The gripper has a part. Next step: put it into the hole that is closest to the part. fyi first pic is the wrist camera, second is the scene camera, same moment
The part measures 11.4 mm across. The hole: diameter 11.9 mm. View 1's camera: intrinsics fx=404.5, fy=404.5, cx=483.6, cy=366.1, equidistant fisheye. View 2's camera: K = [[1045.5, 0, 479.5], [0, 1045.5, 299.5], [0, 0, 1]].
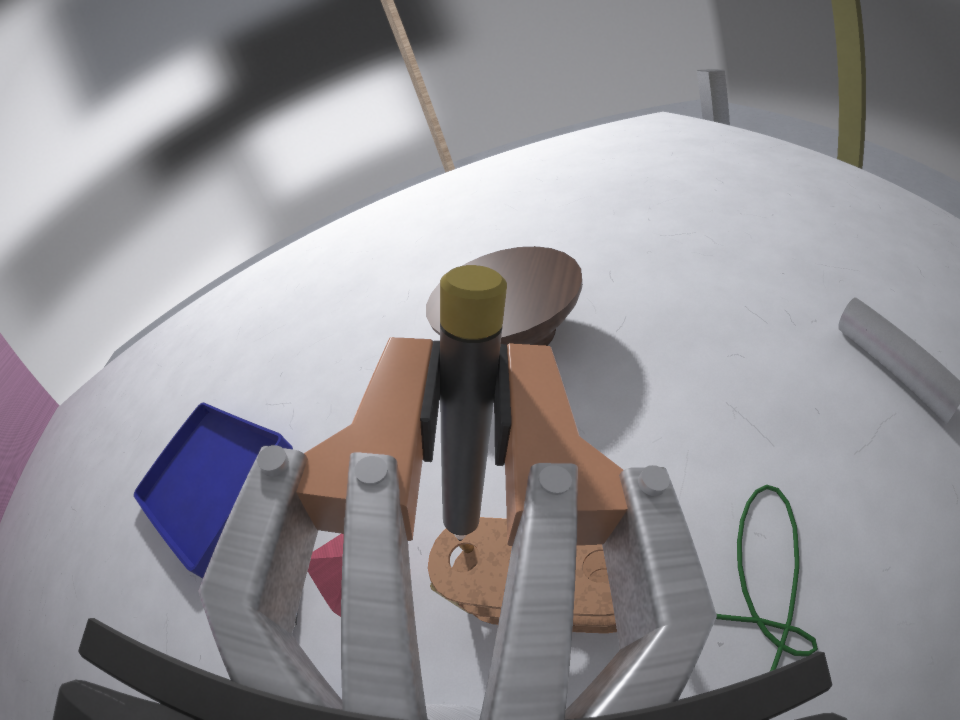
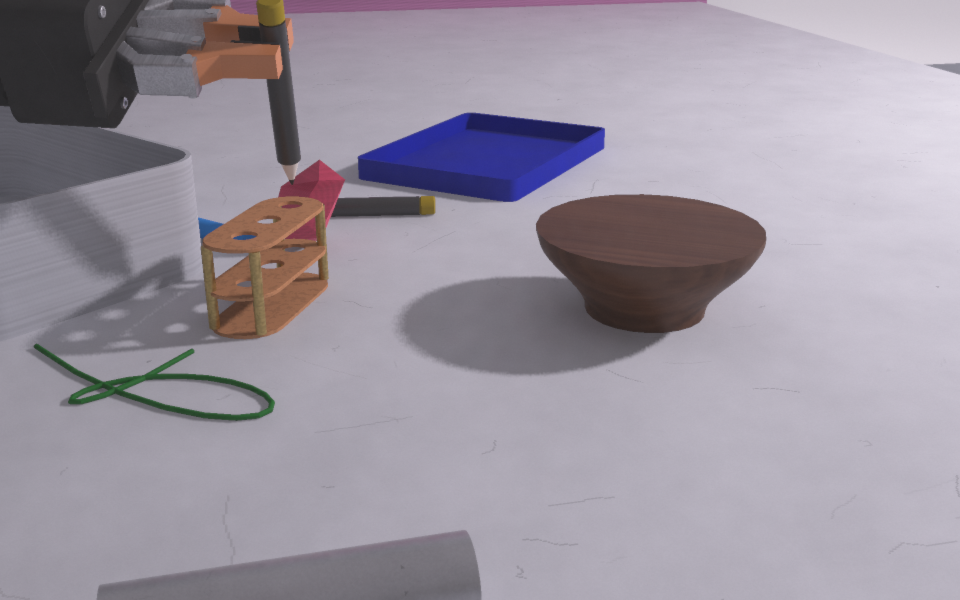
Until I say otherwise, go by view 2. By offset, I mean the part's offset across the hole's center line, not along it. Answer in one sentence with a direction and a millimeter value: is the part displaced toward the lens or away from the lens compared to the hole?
It is displaced 3 mm toward the lens.
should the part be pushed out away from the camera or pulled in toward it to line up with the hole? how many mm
pushed out away from the camera, 3 mm
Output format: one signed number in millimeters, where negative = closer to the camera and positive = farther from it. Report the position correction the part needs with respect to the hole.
3
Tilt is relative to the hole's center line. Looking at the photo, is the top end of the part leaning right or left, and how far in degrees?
Left, 2°
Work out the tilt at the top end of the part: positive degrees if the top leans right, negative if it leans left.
-2°
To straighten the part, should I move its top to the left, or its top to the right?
Top to the right
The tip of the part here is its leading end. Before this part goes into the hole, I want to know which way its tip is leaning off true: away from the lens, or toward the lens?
Away from the lens
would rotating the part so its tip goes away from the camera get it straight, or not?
no
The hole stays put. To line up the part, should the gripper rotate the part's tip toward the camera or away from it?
Rotate the tip 20° toward the camera.
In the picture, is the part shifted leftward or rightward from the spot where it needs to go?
It's shifted rightward.
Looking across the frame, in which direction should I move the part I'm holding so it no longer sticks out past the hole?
To the left.
